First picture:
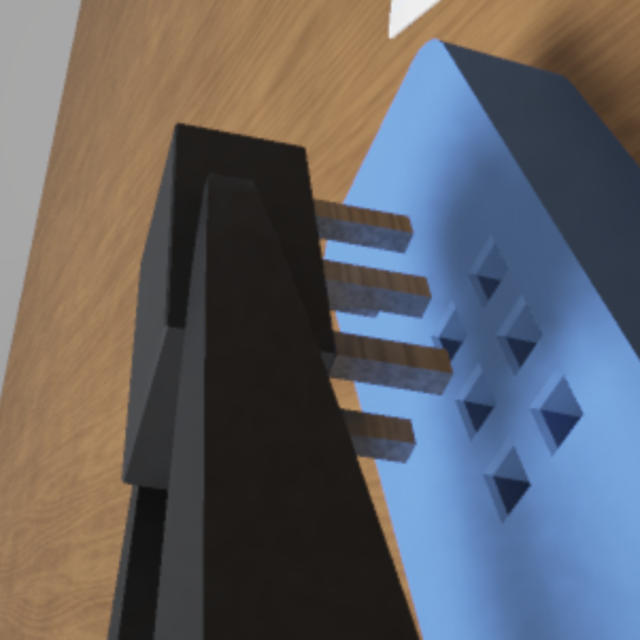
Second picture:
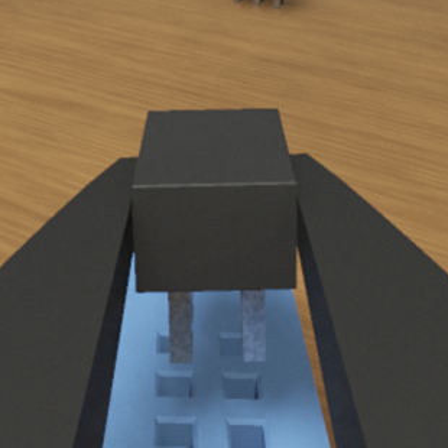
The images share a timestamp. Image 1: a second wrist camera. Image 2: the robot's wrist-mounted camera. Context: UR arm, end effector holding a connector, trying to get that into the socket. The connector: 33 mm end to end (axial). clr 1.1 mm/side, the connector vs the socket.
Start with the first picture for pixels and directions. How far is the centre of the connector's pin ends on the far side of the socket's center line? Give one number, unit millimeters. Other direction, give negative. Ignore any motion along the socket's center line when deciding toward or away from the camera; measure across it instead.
1.9
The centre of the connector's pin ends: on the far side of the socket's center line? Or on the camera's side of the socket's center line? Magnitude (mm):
Far side, 1.9 mm
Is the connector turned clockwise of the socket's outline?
Yes.
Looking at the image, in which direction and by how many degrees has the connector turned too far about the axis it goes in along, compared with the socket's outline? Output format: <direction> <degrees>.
clockwise 3
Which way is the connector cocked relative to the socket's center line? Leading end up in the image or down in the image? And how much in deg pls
Up, 2 deg
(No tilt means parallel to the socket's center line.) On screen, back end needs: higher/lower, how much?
Higher, 2°
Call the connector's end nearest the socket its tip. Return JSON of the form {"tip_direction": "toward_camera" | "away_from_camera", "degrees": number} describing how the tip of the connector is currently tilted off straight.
{"tip_direction": "toward_camera", "degrees": 6}
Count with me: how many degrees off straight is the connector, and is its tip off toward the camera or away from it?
6 degrees, toward the camera.
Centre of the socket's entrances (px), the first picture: (496, 369)
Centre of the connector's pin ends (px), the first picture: (407, 332)
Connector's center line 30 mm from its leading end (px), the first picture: (173, 292)
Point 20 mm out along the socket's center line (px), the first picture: (351, 339)
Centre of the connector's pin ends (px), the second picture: (216, 317)
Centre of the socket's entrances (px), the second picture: (209, 384)
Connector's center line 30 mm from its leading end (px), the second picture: (213, 158)
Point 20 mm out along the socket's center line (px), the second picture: (218, 285)
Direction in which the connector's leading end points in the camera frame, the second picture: [0.01, 0.98, 0.20]
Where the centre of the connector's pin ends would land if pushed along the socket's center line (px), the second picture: (211, 374)
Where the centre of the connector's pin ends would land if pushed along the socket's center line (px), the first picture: (490, 349)
